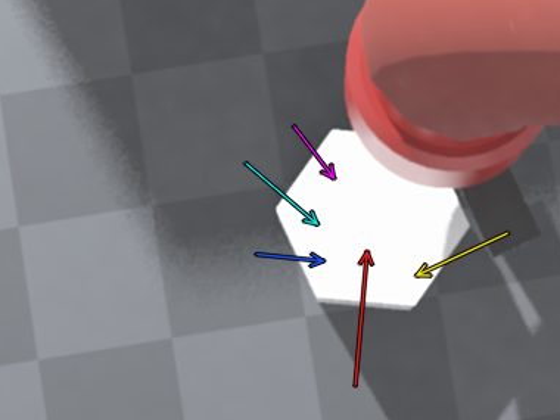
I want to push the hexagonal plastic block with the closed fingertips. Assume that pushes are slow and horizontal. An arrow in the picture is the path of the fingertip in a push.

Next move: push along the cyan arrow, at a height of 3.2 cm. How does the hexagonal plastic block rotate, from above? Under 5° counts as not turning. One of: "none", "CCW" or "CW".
CCW
